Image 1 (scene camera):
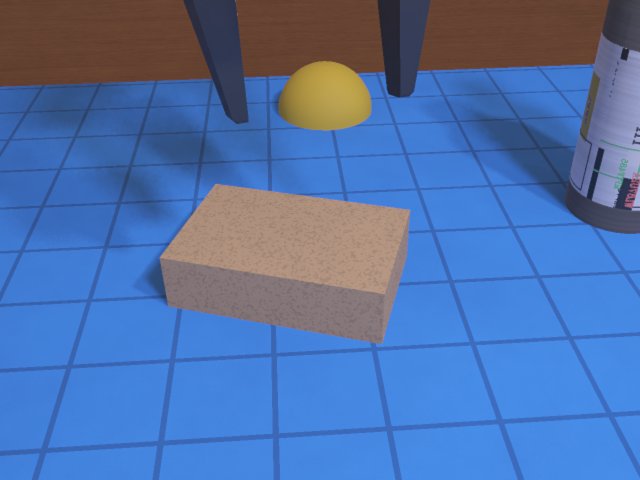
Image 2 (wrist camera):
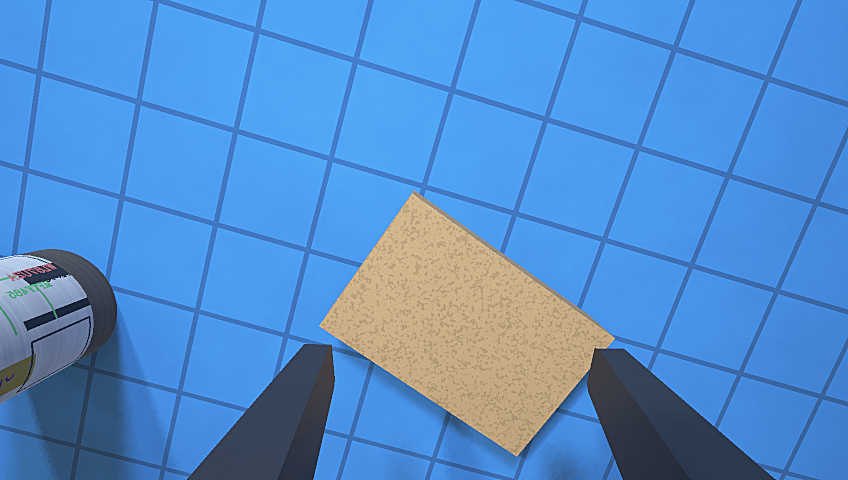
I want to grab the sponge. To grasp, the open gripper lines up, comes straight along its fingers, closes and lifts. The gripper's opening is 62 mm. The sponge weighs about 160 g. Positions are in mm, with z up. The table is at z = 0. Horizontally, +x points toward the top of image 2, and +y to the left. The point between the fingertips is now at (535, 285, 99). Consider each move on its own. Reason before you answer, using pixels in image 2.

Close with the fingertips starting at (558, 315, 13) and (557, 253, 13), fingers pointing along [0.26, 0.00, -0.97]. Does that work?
Open fingertips: (374, 222) and (517, 224)
Their height above the table: 13 mm
Way in: a finger hits the sponge at (369, 254).
Answer: No.

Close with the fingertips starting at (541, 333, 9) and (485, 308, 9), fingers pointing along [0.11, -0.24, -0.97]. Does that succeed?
Open fingertips: (336, 258) and (394, 376)
Their height above the table: 9 mm
Way in: clear.
The fingers overlap it by 22 mm from their tips.
They meet a corner or a slope.
That's too steep for friction to hold.
Answer: No
